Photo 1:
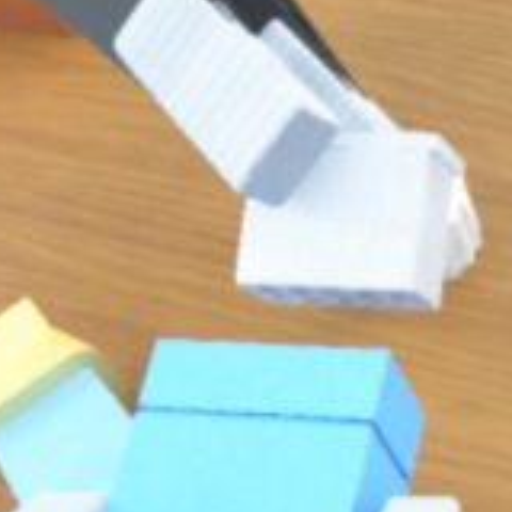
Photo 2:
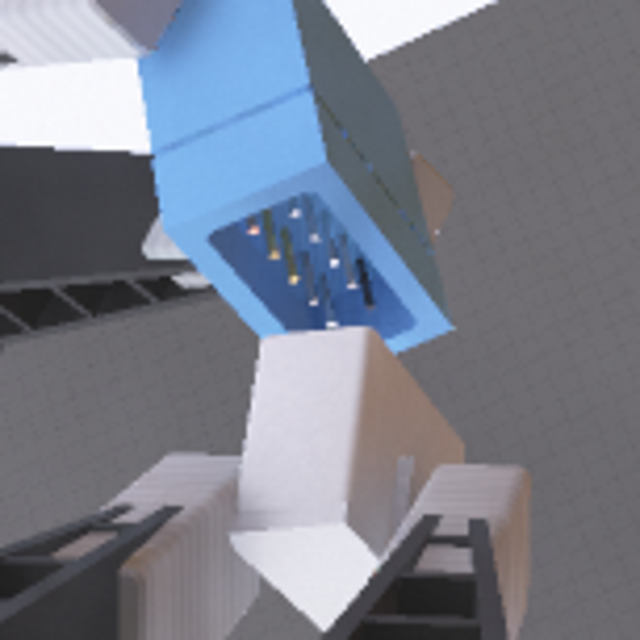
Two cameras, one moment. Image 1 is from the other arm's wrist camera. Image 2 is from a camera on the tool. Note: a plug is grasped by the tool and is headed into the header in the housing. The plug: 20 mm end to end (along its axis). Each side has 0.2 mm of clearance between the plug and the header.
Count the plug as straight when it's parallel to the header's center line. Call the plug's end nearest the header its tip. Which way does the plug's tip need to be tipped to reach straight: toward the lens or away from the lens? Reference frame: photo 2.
Away from the lens, by 7°.

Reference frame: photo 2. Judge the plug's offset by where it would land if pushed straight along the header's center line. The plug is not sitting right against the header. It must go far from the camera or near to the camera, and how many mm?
Near to the camera, by 2 mm.

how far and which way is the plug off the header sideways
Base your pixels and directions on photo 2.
2 mm right

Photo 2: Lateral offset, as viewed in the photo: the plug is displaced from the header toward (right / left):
Right

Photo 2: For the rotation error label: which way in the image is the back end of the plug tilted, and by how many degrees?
Left, 17°

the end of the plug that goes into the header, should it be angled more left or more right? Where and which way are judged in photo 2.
left

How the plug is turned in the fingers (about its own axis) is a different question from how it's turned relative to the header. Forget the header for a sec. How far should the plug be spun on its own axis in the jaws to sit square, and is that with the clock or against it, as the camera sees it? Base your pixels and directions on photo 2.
16 degrees with the clock
